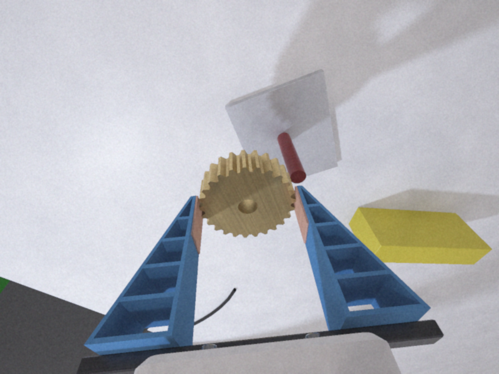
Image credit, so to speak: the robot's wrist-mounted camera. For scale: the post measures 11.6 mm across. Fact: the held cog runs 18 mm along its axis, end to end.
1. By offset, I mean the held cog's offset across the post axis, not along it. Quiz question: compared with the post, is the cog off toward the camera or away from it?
Toward it

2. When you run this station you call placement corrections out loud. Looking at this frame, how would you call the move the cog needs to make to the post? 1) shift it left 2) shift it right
2
